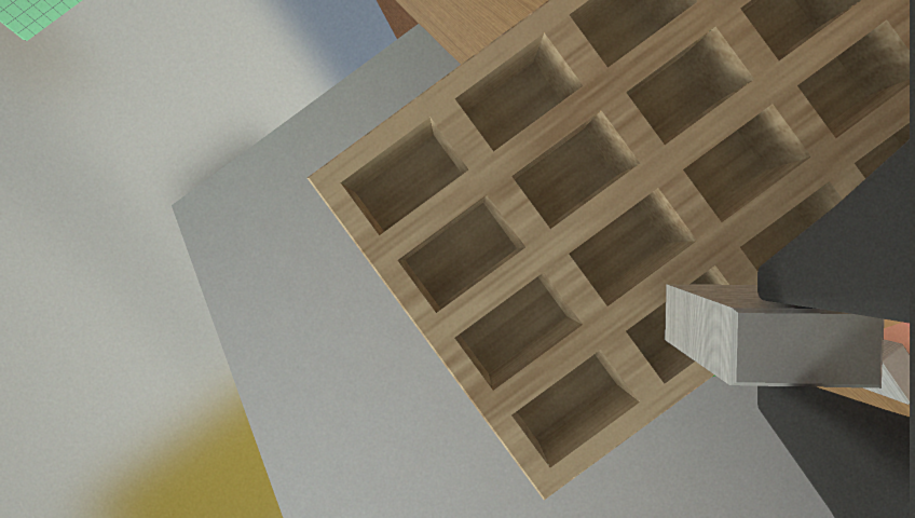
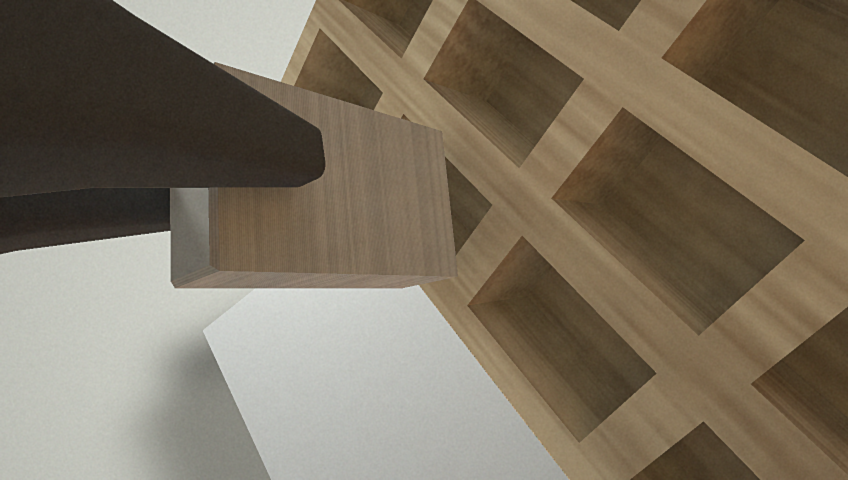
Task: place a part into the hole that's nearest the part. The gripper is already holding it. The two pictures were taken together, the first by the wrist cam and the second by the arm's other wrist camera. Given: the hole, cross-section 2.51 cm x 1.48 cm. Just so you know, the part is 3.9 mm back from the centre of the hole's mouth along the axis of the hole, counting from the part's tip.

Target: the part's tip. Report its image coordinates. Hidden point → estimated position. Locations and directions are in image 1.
(717, 312)
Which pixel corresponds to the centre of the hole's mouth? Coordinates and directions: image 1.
(689, 324)
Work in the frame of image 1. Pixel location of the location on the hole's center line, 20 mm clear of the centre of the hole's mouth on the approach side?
(733, 337)
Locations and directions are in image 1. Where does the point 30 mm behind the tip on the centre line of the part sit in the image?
(787, 340)
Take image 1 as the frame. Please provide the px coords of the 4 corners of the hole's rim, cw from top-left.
(625, 331), (715, 265), (754, 318), (664, 384)
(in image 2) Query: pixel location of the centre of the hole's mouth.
(422, 191)
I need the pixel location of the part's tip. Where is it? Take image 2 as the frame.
(424, 212)
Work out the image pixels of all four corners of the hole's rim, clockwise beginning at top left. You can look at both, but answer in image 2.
(403, 113), (492, 205), (442, 274), (365, 180)
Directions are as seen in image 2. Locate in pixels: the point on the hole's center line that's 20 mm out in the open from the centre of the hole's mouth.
(327, 181)
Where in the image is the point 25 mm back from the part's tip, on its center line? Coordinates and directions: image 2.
(282, 191)
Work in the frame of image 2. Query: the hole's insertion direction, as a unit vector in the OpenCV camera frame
[0.66, 0.00, 0.75]
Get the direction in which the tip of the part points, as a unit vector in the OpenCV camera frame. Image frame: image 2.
[0.72, 0.07, 0.70]
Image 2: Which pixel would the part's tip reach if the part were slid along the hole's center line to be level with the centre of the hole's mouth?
(440, 213)
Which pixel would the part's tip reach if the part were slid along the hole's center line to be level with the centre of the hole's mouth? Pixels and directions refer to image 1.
(709, 310)
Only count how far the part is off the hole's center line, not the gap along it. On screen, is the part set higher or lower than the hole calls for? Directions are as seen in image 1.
higher
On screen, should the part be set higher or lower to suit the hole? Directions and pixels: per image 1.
lower
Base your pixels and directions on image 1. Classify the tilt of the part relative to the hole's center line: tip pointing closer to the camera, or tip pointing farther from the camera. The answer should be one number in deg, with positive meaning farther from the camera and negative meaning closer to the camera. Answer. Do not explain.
3.6
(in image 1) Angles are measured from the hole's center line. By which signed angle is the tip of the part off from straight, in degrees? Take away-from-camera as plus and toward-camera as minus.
+3.6°
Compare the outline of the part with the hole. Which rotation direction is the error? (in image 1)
Clockwise
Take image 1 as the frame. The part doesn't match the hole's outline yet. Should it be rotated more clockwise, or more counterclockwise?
It should be rotated more counterclockwise.
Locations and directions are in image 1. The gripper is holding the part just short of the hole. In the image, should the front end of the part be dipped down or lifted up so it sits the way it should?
down
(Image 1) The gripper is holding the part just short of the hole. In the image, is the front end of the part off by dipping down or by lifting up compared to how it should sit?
up
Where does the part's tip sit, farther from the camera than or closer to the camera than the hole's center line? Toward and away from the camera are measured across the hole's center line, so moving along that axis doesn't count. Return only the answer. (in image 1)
Farther
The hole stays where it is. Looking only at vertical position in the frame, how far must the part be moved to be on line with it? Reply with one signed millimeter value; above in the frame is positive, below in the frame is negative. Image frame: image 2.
+3.3 mm
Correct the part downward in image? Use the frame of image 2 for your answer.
No
